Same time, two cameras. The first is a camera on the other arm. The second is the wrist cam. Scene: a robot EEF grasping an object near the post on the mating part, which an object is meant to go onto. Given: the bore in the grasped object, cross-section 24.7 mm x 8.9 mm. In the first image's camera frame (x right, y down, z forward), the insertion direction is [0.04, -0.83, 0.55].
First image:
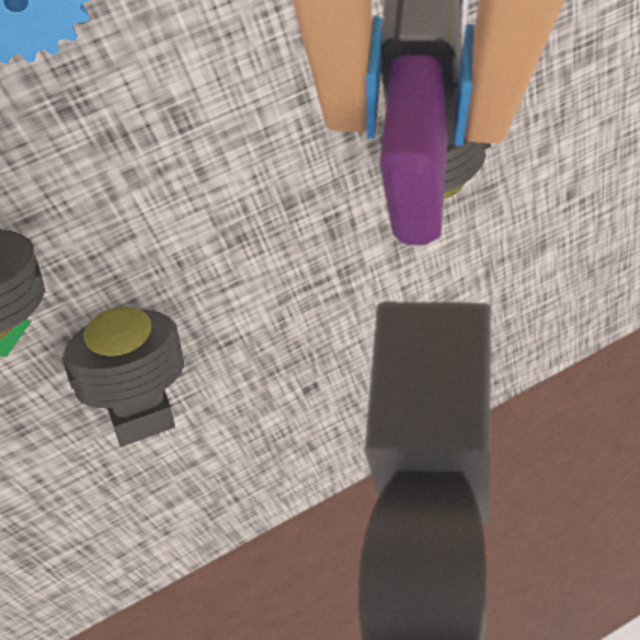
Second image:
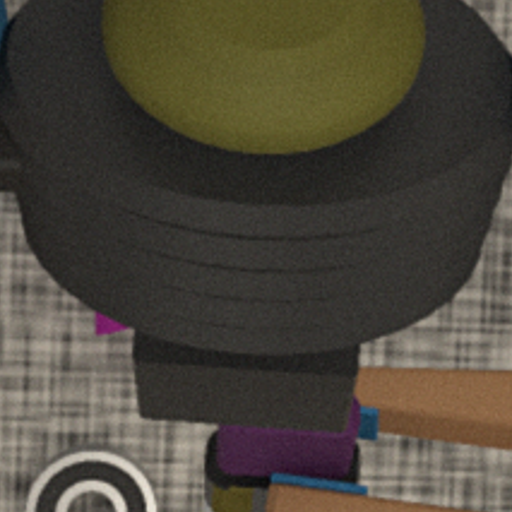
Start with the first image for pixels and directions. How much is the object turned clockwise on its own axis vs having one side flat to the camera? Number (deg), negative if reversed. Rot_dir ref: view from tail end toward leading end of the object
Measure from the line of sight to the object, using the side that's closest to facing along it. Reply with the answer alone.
-3.4

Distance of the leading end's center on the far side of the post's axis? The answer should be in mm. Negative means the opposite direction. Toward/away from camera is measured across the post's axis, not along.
7.1

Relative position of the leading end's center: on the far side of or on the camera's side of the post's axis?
Far side

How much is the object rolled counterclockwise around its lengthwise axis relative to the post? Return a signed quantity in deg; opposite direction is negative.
-1.0

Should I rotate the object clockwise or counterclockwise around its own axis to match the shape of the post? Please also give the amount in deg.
1.0° counterclockwise

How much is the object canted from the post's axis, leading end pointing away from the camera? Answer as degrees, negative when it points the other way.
-0.1

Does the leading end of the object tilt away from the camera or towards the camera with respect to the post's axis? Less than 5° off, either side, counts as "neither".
neither
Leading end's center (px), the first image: (438, 352)
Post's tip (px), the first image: (411, 210)
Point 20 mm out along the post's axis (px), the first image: (401, 320)
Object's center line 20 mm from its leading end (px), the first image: (432, 478)
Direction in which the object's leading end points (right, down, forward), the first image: [0.03, -0.83, 0.55]
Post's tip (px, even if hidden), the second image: (290, 406)
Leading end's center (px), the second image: (246, 378)
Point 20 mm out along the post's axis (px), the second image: (296, 355)
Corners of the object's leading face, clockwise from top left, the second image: (148, 324), (350, 339), (346, 434), (137, 419)
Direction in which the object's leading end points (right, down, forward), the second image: [-0.08, 0.46, 0.88]
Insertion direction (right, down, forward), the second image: [-0.09, 0.47, 0.88]
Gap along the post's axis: 21.3 mm
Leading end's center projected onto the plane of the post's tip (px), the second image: (243, 431)
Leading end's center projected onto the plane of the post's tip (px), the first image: (445, 237)
